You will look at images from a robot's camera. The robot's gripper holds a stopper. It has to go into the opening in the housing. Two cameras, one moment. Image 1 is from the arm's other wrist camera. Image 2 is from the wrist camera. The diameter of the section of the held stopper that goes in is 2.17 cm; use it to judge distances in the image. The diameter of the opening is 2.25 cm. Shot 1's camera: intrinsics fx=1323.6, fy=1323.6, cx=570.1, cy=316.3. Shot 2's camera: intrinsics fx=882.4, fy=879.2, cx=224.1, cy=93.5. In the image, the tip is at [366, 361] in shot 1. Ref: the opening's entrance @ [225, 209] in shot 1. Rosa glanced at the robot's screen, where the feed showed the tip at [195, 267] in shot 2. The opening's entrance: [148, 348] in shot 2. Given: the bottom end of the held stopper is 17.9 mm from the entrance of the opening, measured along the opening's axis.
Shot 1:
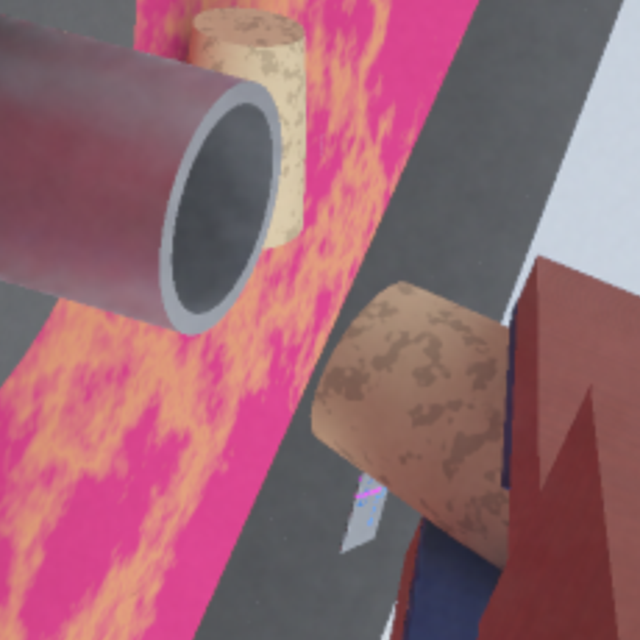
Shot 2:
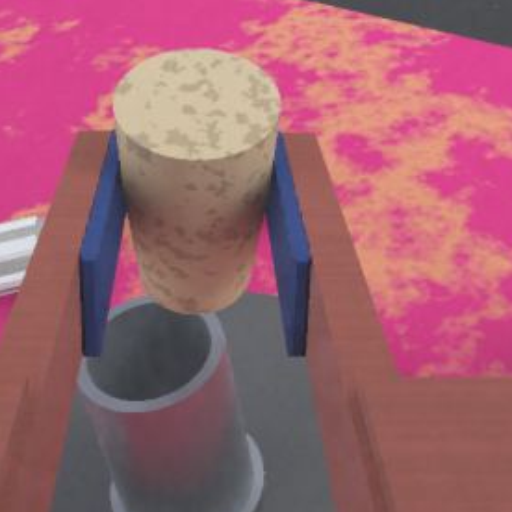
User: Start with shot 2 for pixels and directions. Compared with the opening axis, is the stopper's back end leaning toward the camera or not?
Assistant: yes
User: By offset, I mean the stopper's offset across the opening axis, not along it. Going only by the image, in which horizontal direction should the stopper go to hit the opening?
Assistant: Leftward
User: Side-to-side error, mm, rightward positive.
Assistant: 11.1 mm
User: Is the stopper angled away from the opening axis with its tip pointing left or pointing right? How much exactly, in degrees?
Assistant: 8 degrees left
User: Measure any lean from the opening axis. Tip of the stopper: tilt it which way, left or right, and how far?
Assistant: 8° to the right
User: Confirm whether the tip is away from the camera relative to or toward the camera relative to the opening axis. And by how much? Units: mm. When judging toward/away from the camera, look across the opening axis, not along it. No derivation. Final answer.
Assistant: 2.8 mm toward
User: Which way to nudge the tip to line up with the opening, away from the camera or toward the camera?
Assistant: away
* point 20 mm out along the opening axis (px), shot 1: [407, 260]
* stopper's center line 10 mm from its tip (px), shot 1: [446, 407]
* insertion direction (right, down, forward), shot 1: [-0.96, -0.27, 0.12]
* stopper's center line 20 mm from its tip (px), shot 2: [196, 184]
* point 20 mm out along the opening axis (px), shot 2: [124, 265]
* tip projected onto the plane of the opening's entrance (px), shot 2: [213, 342]
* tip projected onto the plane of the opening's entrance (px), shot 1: [206, 314]
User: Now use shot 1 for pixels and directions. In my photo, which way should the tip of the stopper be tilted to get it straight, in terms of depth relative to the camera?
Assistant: Toward the camera
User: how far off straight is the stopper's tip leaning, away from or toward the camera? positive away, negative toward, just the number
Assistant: +6°
